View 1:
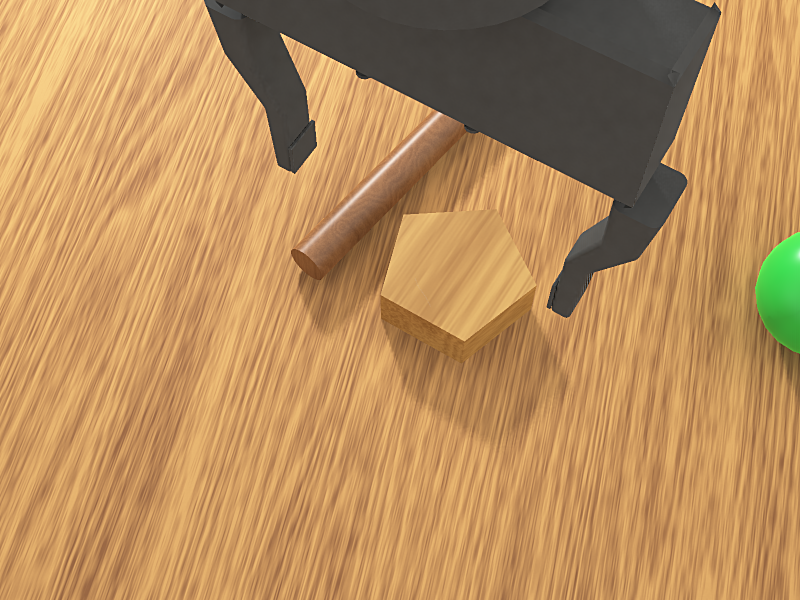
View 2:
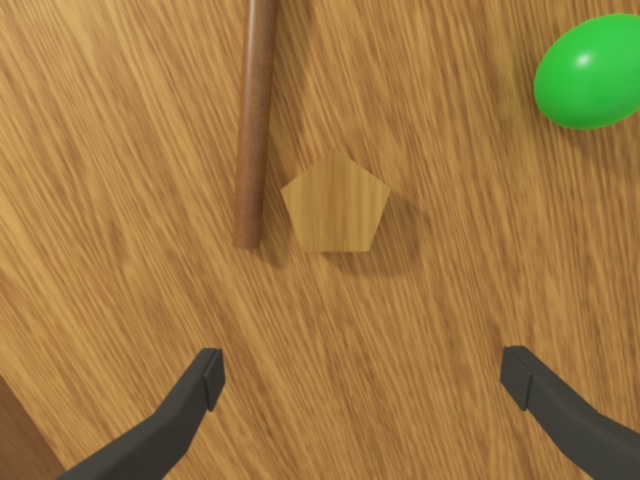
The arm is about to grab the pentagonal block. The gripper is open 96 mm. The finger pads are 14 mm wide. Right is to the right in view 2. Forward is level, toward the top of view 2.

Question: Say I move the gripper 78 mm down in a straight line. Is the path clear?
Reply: Yes
